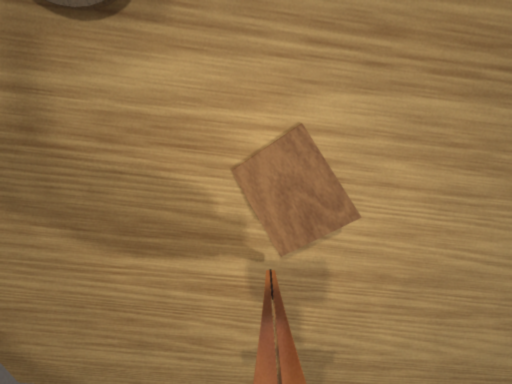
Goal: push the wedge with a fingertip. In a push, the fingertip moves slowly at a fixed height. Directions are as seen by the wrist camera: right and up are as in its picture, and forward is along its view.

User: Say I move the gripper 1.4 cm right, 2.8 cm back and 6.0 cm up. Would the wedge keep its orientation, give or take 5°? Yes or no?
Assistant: No

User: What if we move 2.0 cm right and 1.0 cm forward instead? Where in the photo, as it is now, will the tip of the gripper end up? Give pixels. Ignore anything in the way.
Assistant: [292, 268]
